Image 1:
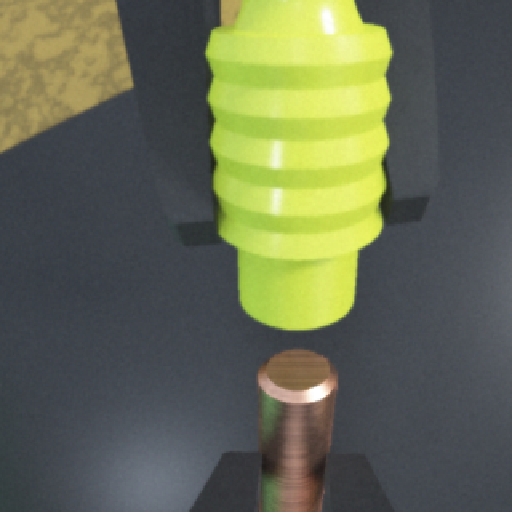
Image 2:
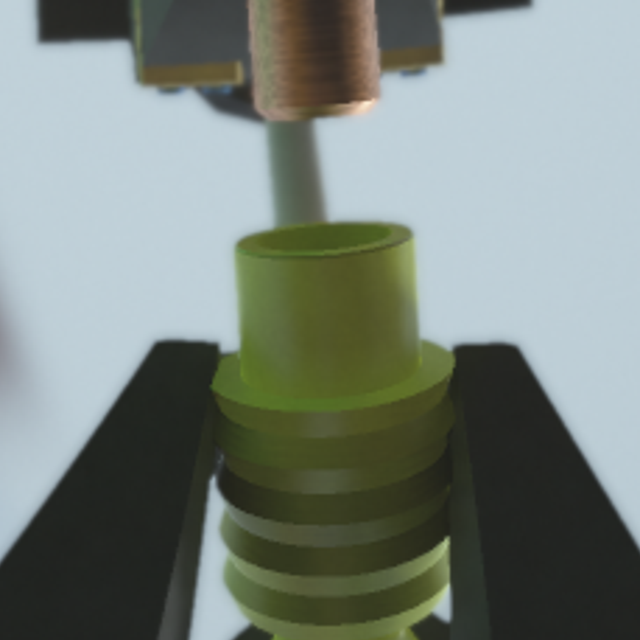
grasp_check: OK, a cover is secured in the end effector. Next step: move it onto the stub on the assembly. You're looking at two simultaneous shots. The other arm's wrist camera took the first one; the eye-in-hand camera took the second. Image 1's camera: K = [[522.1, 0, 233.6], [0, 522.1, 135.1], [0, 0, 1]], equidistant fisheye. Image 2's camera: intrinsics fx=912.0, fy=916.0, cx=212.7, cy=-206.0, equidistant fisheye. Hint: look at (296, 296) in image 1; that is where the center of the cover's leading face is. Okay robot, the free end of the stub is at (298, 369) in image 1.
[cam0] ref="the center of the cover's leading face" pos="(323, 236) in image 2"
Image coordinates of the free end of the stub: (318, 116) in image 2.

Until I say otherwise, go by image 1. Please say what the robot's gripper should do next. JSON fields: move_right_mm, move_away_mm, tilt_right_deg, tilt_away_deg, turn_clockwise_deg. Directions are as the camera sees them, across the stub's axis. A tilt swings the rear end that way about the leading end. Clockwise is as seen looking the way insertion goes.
{"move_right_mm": 0.5, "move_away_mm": -3.9, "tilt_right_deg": 0, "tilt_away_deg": 1, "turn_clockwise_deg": 0}
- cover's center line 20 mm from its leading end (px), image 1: (299, 171)
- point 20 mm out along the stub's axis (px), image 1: (301, 259)
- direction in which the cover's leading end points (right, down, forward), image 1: [0.03, 0.96, 0.29]
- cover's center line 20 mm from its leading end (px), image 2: (334, 429)
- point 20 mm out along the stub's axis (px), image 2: (330, 312)
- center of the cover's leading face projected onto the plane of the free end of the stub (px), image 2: (316, 118)
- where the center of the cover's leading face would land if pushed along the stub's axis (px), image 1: (295, 353)
